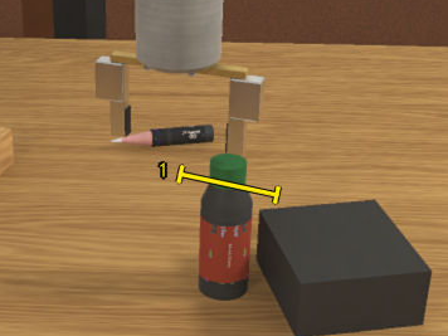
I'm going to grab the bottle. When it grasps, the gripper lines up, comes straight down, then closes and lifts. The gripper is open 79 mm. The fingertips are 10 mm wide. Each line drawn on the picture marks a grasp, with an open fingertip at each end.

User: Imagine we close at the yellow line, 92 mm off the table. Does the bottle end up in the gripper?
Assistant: Yes
